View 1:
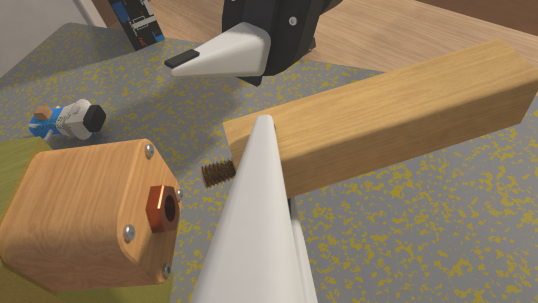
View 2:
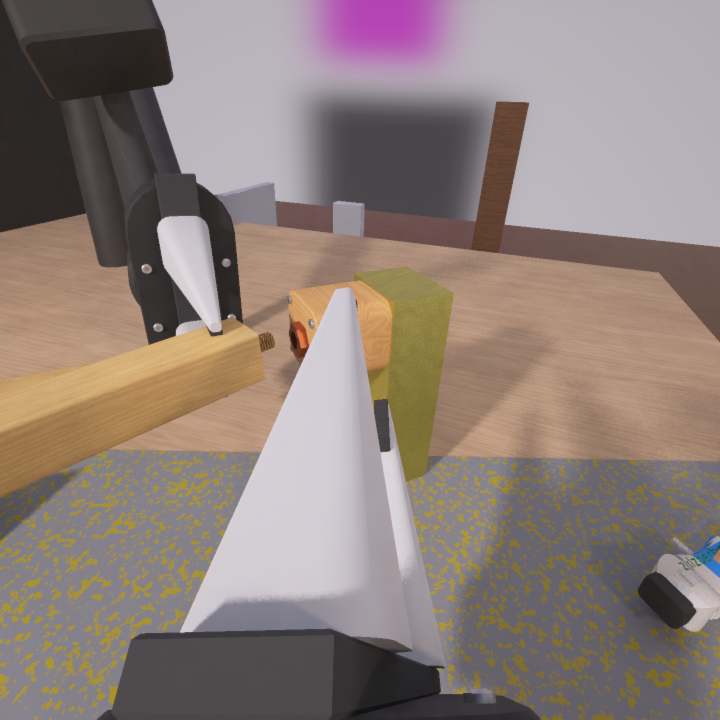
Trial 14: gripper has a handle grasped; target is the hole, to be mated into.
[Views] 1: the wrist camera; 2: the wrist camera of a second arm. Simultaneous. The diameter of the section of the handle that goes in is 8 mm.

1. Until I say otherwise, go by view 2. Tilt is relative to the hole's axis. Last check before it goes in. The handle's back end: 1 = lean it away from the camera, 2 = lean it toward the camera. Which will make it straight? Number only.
1

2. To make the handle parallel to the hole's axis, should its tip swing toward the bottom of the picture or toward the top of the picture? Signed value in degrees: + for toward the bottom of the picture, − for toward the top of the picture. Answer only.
10

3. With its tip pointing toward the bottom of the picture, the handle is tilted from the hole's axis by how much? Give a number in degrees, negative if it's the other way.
-10

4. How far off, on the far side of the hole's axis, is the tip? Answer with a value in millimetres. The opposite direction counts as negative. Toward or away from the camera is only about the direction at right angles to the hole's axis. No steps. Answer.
-9

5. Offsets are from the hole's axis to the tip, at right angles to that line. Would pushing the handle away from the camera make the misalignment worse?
No
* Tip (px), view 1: (203, 177)
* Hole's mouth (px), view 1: (170, 208)
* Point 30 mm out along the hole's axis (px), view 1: (257, 199)
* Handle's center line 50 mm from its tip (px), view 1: (344, 133)
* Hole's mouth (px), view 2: (294, 340)
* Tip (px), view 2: (270, 339)
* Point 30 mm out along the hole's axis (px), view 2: (231, 352)
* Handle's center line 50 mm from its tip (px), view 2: (159, 382)
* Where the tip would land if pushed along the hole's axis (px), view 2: (298, 334)
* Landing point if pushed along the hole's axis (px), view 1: (166, 181)

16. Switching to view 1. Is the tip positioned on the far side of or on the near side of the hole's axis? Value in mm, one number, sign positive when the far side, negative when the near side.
-2

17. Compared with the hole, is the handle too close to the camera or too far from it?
Too close

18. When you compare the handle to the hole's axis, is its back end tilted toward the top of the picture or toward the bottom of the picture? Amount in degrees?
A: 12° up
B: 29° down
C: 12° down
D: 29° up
A

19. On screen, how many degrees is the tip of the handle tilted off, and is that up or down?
12°, down

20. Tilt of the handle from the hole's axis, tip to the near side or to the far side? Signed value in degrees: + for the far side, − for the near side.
-11

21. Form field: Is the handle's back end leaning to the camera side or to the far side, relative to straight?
The back end leans 11° to the far side.
